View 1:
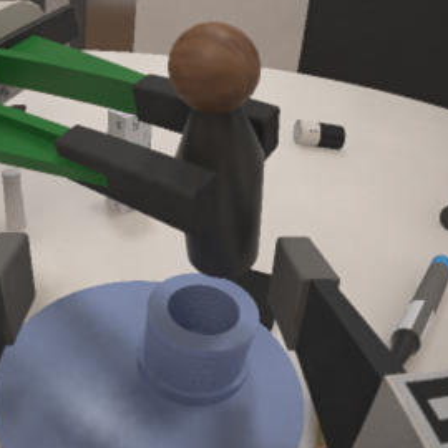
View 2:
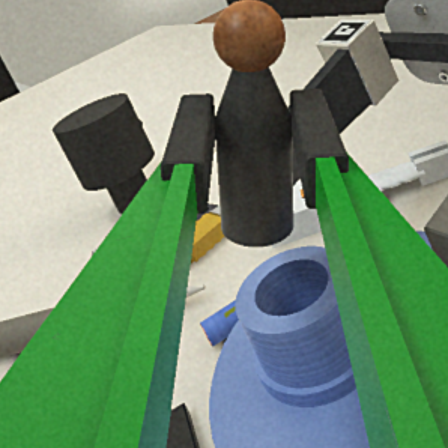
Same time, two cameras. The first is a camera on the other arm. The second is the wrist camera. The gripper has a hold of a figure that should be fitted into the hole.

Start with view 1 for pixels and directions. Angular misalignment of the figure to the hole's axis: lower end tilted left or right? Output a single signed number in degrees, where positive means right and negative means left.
8
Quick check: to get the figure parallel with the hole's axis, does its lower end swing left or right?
Left
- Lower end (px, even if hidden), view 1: (222, 250)
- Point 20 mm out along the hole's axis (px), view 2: (268, 232)
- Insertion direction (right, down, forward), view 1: [-0.06, 0.81, 0.58]
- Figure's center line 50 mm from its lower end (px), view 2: (250, 63)
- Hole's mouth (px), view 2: (291, 286)
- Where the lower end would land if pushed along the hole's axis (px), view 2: (283, 286)
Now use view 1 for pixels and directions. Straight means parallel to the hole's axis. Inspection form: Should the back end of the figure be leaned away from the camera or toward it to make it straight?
The back end should be leaned 17° away from the camera.
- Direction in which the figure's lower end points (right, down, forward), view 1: [0.15, 0.65, 0.75]
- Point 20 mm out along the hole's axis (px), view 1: (214, 258)
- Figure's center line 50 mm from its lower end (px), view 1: (216, 98)
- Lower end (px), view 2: (257, 226)
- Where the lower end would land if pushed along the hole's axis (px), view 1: (210, 306)
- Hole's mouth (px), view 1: (203, 308)
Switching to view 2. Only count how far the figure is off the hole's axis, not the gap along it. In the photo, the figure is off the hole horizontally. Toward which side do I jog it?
The right side
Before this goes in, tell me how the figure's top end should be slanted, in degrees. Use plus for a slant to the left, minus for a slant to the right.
+18°
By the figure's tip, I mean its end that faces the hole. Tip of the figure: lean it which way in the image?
Right
